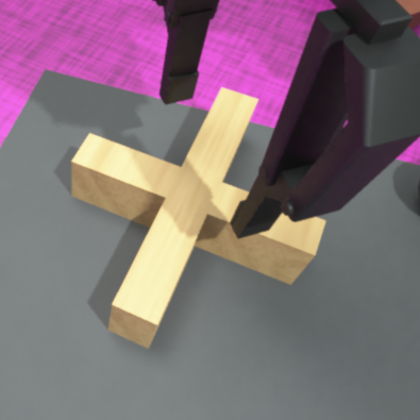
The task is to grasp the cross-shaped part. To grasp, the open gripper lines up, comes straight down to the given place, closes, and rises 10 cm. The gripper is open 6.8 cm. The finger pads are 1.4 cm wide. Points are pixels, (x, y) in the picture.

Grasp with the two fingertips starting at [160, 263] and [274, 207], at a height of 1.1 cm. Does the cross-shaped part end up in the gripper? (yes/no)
no
